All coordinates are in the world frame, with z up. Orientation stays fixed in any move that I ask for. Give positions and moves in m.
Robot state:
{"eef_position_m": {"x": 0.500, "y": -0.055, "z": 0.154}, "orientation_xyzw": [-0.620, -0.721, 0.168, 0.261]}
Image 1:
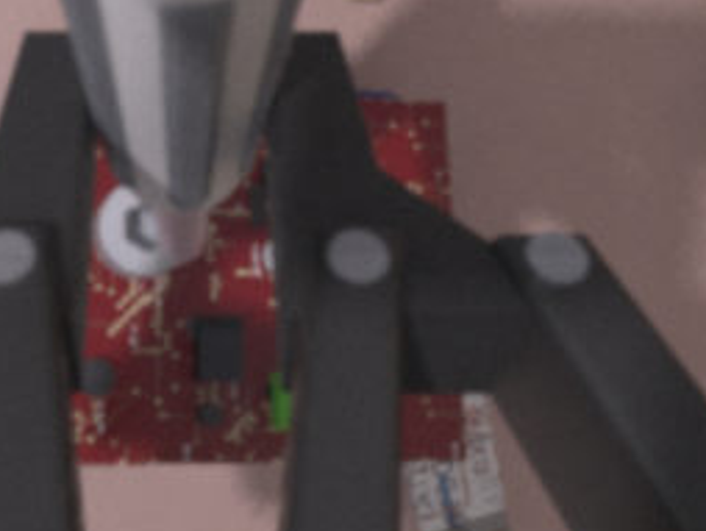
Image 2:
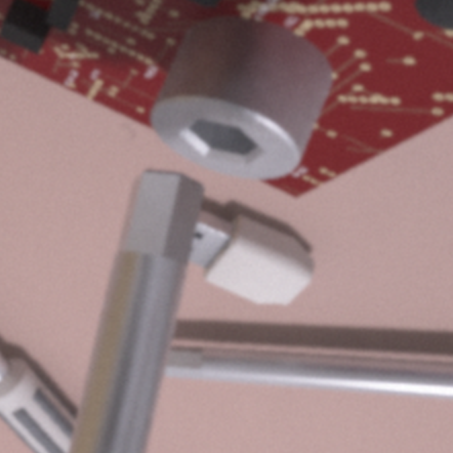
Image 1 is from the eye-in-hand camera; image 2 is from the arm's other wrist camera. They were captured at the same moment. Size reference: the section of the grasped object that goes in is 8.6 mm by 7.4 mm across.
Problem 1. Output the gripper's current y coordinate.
-0.055 m
